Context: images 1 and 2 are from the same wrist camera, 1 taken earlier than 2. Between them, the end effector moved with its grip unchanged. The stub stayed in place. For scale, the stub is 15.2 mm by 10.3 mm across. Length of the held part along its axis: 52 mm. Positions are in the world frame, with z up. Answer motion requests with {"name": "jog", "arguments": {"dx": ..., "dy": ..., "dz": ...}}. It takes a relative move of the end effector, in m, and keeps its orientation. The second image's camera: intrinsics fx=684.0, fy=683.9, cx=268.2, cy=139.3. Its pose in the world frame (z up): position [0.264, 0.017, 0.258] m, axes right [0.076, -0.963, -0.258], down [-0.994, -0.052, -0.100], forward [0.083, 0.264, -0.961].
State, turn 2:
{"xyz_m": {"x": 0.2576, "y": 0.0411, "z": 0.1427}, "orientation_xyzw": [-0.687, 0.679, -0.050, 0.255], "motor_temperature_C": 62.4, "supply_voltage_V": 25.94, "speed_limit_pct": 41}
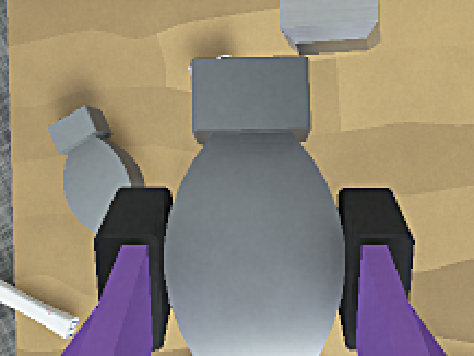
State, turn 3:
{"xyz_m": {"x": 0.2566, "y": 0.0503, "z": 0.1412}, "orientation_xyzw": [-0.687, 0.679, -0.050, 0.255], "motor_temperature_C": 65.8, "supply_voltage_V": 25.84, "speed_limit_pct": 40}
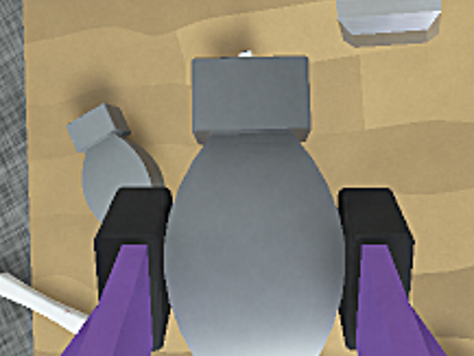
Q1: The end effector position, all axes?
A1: {"x": 0.2566, "y": 0.0503, "z": 0.1412}
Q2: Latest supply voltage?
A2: 25.84 V
